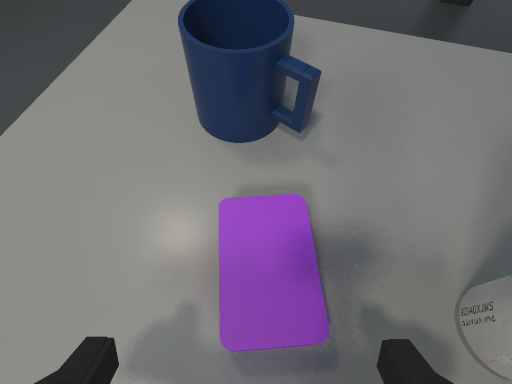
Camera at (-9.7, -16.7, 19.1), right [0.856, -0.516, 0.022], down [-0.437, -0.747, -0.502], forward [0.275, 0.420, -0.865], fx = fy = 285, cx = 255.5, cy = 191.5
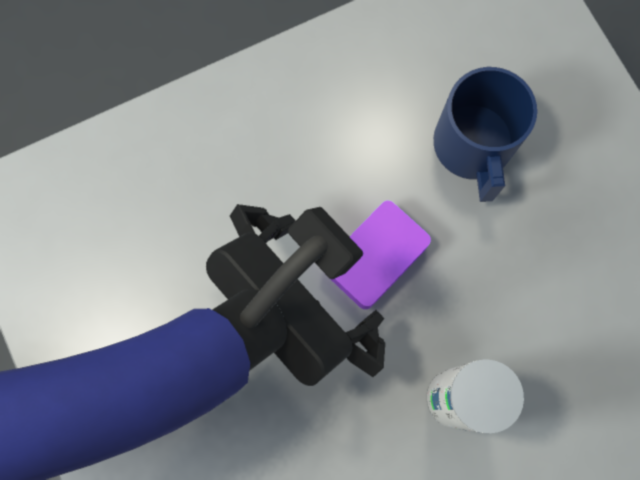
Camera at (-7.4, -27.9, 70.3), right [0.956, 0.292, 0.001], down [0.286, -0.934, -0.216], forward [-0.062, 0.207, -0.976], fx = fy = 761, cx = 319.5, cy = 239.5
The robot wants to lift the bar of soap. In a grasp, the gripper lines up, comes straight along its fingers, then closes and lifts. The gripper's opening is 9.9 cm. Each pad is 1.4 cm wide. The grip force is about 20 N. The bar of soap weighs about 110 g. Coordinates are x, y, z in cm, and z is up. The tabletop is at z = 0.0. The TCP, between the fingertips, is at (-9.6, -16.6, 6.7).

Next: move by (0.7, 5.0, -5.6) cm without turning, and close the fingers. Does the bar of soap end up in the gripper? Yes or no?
No

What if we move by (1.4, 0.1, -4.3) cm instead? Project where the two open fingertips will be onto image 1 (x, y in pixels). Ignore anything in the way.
(176, 334) and (366, 335)

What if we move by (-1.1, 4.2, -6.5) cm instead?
(120, 296) and (278, 298)

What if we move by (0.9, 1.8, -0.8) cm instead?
(132, 298) and (358, 300)

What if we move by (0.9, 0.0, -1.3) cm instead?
(150, 338) and (382, 340)

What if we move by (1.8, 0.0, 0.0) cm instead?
(162, 323) and (412, 325)

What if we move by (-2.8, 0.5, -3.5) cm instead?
(84, 376) and (298, 377)
